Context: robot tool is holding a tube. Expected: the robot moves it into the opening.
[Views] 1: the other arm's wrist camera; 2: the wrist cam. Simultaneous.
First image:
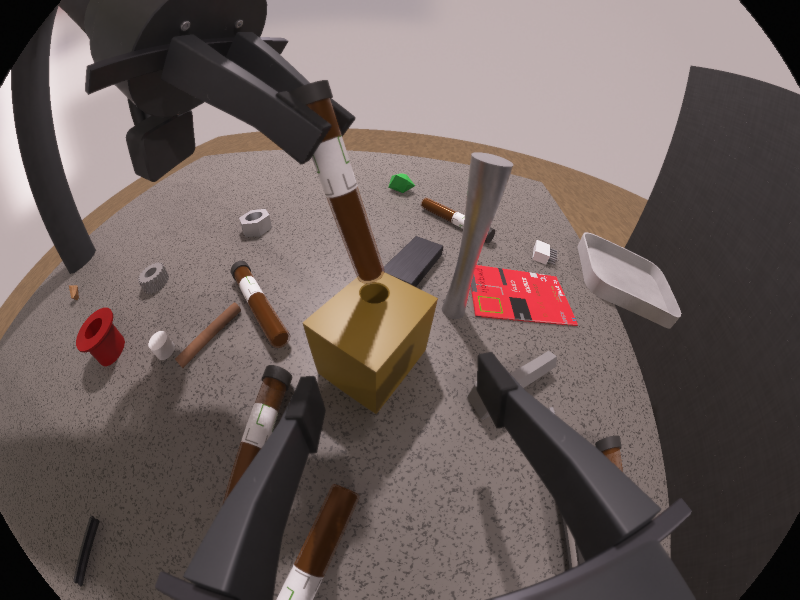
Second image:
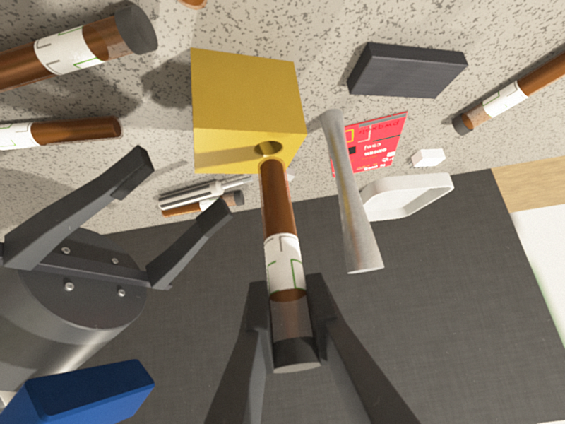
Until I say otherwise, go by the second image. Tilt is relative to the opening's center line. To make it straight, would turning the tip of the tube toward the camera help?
Yes

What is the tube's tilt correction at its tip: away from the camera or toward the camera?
The tip needs 18° toward the camera.

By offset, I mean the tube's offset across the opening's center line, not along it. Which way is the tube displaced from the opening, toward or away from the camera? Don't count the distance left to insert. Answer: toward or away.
toward

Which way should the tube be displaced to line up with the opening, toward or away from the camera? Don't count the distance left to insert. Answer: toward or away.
away

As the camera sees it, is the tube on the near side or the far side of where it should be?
the near side
